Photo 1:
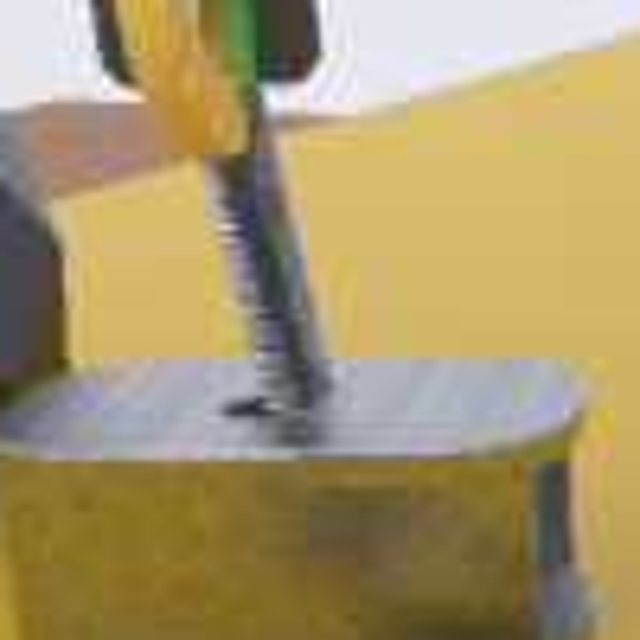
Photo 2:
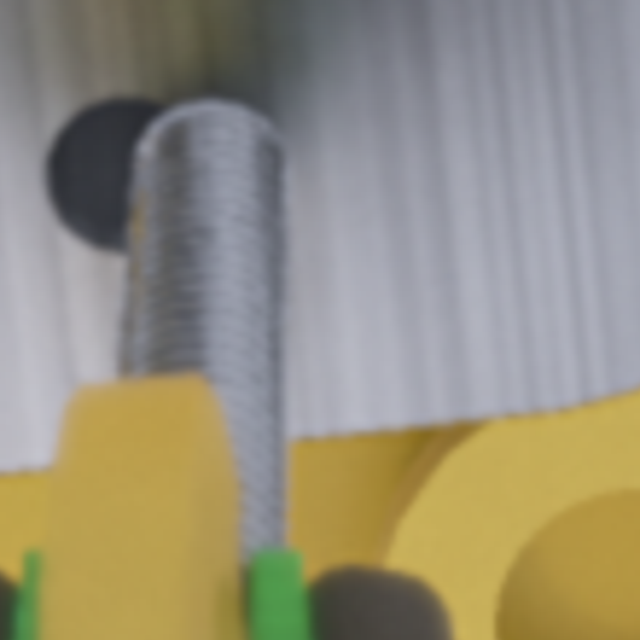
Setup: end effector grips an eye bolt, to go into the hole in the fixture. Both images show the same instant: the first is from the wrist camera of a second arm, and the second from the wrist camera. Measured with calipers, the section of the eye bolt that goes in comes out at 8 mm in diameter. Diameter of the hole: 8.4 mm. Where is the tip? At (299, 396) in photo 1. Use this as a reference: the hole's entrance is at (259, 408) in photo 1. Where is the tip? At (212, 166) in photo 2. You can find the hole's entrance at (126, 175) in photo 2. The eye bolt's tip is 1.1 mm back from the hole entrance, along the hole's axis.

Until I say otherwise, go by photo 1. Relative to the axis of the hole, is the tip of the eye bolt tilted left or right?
right
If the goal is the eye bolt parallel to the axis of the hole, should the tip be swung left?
yes
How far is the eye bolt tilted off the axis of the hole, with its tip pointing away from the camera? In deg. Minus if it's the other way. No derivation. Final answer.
+13.2
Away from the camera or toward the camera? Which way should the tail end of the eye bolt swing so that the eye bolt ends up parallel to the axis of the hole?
away
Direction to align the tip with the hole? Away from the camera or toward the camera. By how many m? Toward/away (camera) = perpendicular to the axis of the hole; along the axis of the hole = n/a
0.001 m away
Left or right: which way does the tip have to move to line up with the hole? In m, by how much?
0.004 m left
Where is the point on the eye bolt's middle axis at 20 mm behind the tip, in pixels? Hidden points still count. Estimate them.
(254, 224)
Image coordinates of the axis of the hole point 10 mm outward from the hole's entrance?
(249, 314)
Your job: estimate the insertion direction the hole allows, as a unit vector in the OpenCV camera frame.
[0.06, 0.90, 0.43]
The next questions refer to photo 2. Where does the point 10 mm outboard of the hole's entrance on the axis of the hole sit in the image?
(123, 237)
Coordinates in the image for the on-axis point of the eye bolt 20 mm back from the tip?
(198, 409)
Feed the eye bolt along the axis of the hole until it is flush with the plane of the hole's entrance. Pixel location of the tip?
(212, 160)
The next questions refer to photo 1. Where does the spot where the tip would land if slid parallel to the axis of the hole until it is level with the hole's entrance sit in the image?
(300, 406)
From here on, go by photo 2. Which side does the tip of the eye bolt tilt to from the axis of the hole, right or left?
right
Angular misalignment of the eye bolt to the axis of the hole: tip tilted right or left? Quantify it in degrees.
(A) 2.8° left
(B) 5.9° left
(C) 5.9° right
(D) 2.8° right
D
